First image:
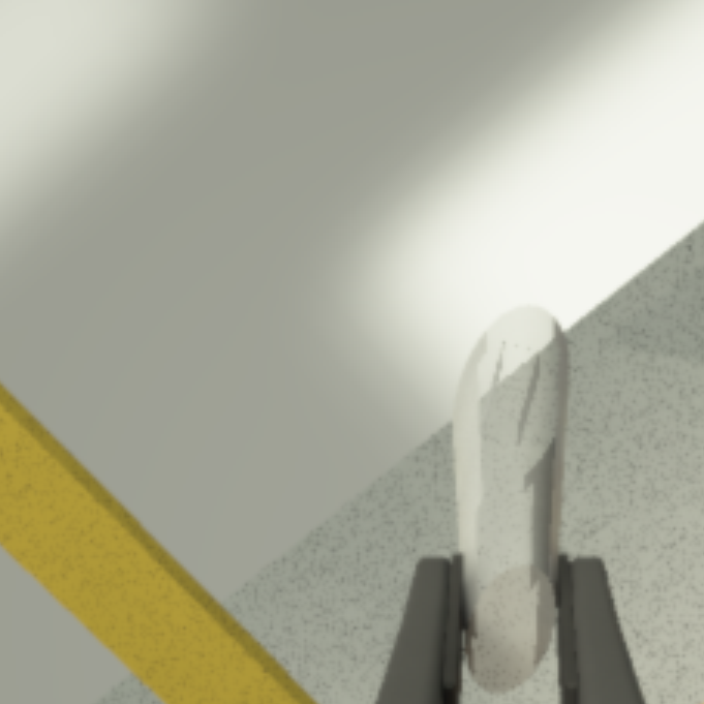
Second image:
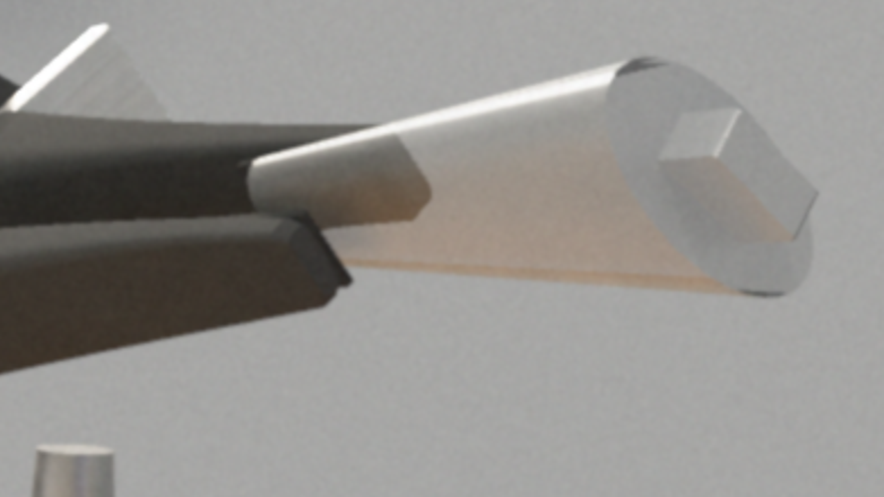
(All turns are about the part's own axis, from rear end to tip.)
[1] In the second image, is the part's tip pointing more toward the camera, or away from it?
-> toward
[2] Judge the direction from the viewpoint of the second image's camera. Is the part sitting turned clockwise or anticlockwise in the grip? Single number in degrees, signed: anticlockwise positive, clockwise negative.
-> 15
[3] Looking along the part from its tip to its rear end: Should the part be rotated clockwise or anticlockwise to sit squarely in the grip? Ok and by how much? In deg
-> clockwise, 15°
